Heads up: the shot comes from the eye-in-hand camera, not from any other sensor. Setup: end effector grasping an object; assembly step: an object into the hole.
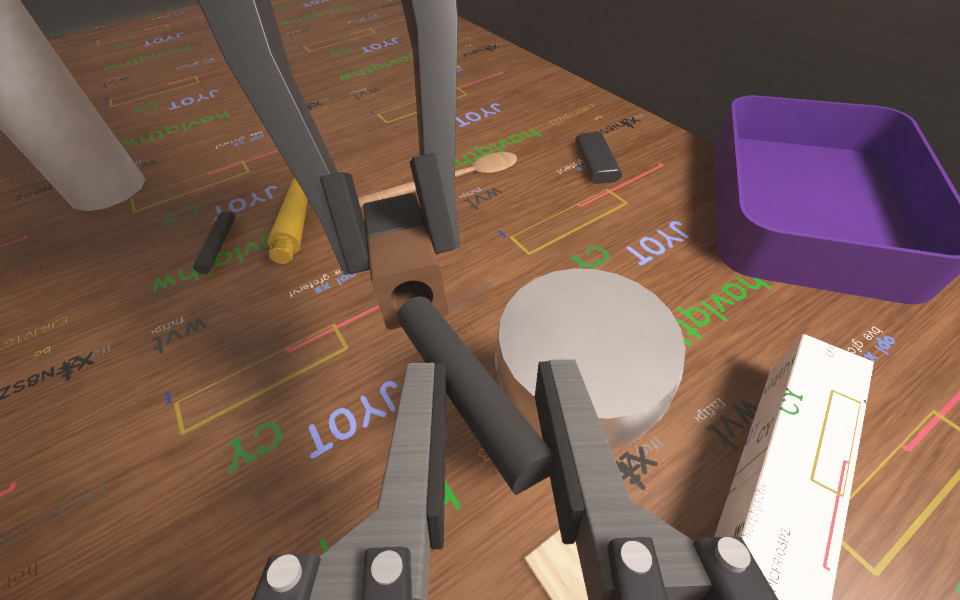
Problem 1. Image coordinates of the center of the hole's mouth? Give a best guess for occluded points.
[411, 298]
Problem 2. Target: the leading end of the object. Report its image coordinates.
[415, 312]
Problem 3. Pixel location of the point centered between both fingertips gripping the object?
[491, 380]
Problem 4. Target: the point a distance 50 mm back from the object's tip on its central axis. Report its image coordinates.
[507, 437]
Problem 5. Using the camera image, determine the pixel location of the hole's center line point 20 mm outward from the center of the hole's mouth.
[421, 343]
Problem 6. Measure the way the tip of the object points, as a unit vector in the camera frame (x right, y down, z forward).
[-0.50, -0.52, 0.69]
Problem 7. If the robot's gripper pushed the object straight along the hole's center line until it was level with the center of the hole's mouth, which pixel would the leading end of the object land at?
[413, 306]
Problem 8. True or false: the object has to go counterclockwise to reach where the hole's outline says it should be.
True.
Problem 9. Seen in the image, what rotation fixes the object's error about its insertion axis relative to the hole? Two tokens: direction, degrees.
anticlockwise 8
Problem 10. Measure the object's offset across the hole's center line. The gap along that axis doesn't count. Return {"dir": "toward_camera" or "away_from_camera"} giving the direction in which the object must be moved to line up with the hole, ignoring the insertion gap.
{"dir": "toward_camera"}
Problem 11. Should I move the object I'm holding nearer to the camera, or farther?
I should move it nearer.
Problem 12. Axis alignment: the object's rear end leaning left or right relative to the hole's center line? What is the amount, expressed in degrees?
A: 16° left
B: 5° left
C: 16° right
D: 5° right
C
